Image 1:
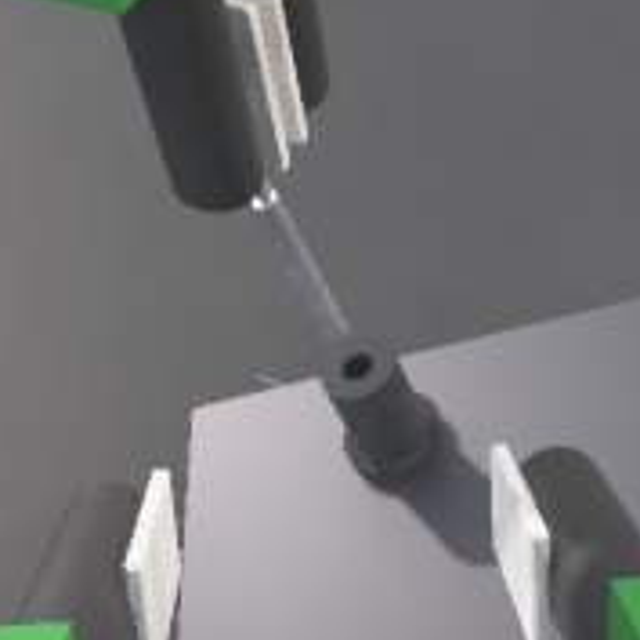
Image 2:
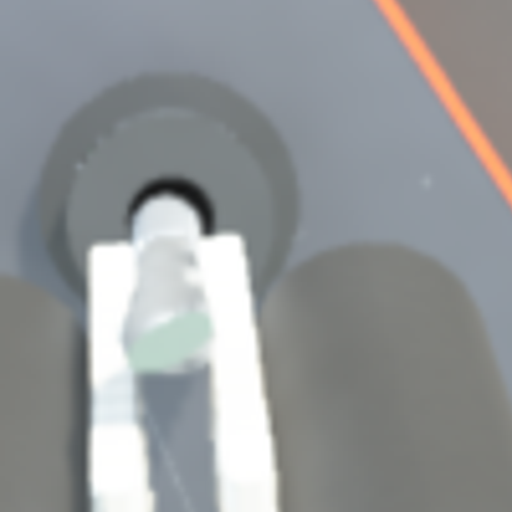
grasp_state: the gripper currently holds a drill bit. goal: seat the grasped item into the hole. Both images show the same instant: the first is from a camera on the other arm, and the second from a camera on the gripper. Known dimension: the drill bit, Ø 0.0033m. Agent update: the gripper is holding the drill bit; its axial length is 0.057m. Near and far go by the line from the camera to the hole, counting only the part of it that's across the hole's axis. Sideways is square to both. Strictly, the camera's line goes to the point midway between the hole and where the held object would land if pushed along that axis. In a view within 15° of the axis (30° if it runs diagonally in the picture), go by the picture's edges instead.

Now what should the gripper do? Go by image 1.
It's lined up and straight, so slide it straight in.
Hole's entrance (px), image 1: [357, 366]
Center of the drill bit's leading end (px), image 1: [337, 333]
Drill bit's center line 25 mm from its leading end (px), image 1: [265, 201]
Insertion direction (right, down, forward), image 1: [0.32, 0.59, 0.75]
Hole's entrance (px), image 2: [171, 220]
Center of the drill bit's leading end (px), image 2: [166, 229]
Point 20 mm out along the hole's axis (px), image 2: [174, 247]
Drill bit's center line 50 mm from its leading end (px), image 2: [169, 322]
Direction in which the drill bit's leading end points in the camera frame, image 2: [-0.05, -0.04, 1.00]
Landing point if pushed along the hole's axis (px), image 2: [165, 220]
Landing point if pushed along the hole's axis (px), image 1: [356, 368]
